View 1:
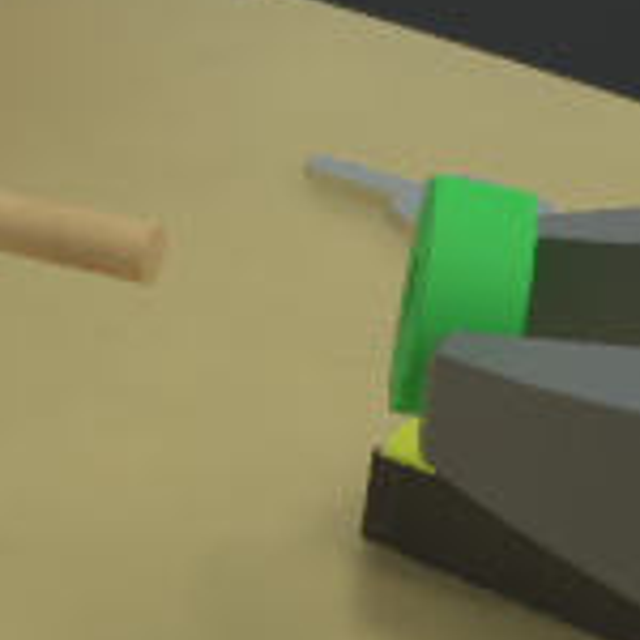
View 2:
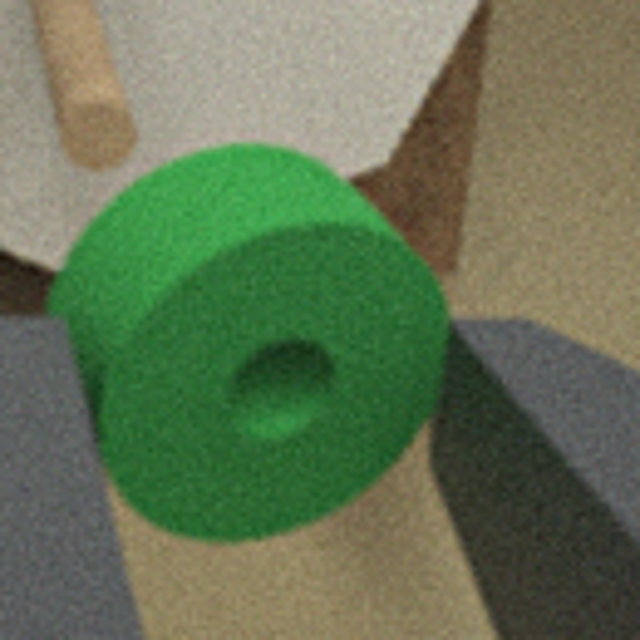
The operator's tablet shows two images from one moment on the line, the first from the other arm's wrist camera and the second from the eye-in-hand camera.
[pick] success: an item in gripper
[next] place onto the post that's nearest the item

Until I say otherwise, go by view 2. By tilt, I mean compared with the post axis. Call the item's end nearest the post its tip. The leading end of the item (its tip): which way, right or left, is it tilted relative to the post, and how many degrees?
Left, 13°

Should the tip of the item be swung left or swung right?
It should be swung right.

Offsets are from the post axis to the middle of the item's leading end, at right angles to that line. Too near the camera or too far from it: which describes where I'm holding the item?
Too far from it.

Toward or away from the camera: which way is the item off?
Away from the camera

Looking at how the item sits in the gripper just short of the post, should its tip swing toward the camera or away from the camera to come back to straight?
Its tip should swing 10° away from the camera.

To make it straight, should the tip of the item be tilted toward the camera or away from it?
The tip should be tilted 10° away from the camera.

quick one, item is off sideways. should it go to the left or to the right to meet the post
to the left

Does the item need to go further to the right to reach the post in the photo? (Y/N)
N

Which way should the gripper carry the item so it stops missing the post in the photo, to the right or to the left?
It should carry it to the left.
